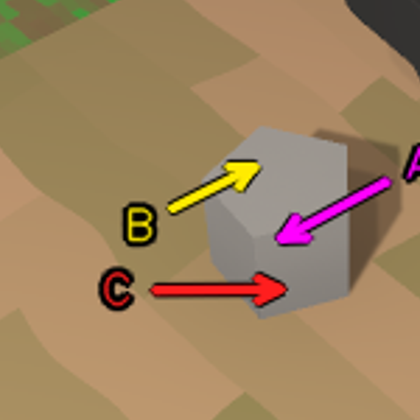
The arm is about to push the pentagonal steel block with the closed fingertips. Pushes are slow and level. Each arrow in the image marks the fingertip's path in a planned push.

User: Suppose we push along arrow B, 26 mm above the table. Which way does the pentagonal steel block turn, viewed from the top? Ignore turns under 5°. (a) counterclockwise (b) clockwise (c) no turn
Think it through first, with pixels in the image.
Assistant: The push goes from [172, 208] to [253, 167].
In the image, it goes mostly right.
The center of mass is at [284, 222]. Projected to the push's height, it's at [284, 209].
The push's line passes above the center of mass.
Pushing right, above the center of mass, turns it clockwise.
Answer: b
